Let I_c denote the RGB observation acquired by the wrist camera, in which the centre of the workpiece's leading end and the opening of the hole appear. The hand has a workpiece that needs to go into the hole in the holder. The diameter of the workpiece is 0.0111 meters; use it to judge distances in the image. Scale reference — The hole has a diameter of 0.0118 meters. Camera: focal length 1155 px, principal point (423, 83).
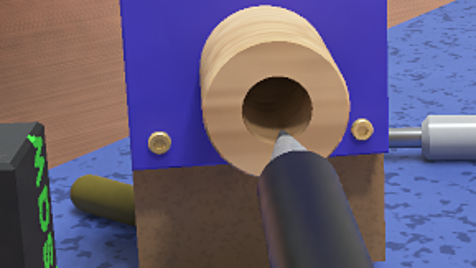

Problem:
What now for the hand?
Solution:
It's lined up and straight, so slide it straight in.
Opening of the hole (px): (277, 110)
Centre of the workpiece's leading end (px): (282, 133)
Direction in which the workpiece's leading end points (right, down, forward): [-0.20, -0.25, 0.95]
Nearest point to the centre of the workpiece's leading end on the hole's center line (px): (284, 132)
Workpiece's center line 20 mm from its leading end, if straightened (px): (294, 174)
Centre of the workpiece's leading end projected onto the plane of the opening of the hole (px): (275, 111)
